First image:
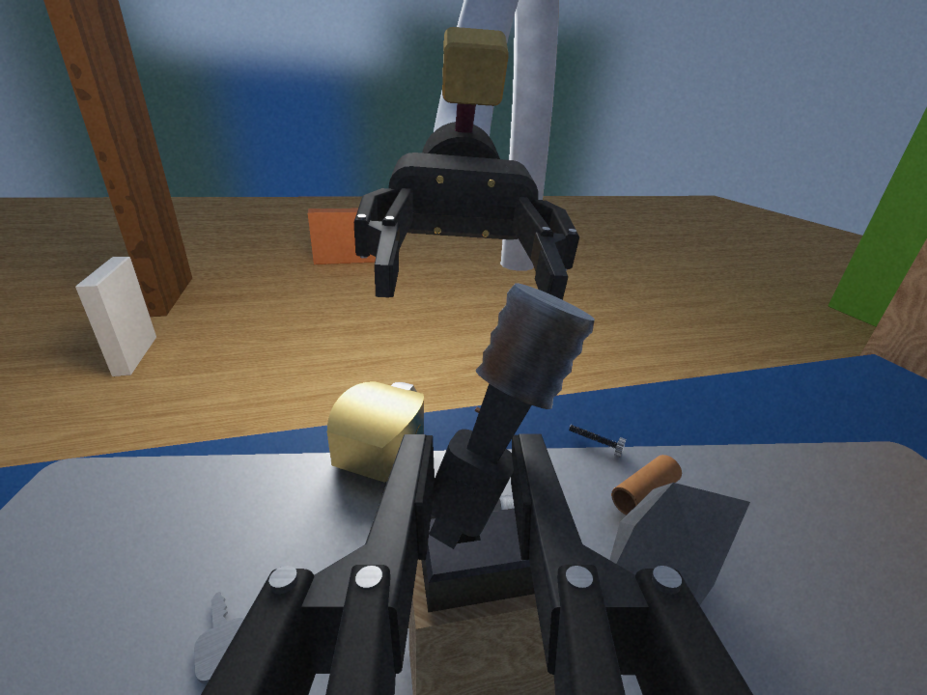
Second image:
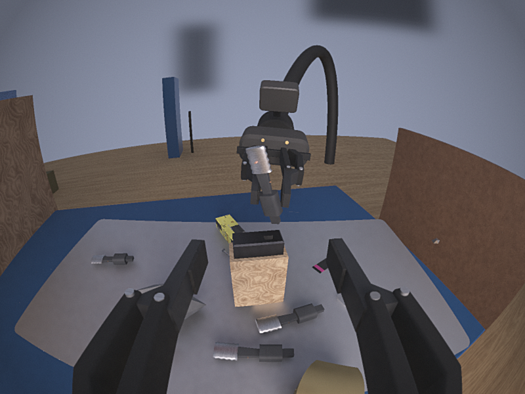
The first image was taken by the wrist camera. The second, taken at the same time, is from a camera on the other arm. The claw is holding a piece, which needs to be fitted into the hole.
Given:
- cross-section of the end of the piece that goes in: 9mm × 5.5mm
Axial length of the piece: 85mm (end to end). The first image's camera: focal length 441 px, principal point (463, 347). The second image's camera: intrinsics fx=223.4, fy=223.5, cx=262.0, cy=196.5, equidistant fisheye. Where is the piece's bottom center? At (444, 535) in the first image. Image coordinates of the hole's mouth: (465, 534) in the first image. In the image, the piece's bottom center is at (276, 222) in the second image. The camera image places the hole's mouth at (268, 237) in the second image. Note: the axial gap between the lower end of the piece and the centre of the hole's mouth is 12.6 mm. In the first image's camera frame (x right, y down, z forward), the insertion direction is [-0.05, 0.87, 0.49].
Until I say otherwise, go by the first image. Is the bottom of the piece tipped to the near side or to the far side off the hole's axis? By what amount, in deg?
1° to the near side

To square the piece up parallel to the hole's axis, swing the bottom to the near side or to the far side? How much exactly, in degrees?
1° to the far side

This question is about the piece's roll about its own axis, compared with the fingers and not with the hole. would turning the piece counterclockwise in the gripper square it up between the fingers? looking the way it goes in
yes

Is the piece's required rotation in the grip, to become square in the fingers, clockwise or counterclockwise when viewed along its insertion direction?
Counterclockwise

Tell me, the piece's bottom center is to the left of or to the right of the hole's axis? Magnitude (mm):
7 mm left

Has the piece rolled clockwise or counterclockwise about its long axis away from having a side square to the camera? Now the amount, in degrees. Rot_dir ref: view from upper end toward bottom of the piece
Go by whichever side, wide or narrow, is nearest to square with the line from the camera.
3° clockwise

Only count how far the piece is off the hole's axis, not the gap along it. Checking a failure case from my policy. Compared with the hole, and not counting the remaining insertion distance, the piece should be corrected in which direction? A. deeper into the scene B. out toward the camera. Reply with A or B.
A

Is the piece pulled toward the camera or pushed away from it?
pulled

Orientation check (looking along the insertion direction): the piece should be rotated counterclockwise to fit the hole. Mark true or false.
True

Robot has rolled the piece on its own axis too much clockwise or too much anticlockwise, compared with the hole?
clockwise
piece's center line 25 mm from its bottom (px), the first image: (469, 481)
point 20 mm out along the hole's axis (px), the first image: (468, 494)
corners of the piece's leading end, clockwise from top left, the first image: (436, 523), (459, 537), (453, 549), (429, 534)
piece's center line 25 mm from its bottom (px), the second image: (270, 202)
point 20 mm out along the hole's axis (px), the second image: (269, 221)
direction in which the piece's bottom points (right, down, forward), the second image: [0.26, 0.87, 0.43]
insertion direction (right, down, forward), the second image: [-0.01, 0.90, 0.44]
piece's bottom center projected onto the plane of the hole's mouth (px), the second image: (275, 232)
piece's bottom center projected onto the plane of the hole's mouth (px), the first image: (443, 561)

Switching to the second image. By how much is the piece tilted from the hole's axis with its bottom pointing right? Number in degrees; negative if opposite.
16

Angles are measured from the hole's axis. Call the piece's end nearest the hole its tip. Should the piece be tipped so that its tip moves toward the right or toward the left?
Its tip should move toward the left.

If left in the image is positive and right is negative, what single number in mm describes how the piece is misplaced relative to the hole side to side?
-7 mm

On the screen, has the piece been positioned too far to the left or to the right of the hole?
It has been positioned too far to the right.
